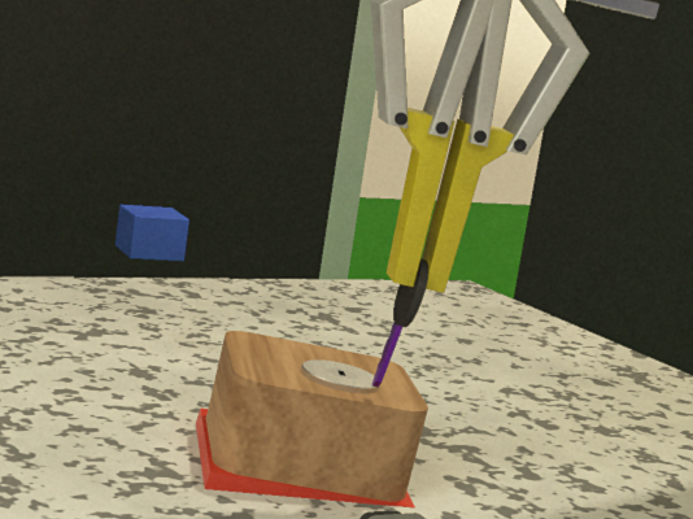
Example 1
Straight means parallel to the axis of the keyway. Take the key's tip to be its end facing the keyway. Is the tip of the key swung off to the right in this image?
No.
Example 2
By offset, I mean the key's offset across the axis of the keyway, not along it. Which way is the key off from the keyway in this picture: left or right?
right
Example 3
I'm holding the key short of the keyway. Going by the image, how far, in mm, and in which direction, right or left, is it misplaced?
13.4 mm, right
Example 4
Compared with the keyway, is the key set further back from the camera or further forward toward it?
Further forward
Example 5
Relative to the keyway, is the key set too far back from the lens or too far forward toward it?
Too far forward toward the lens, 19.5 mm.
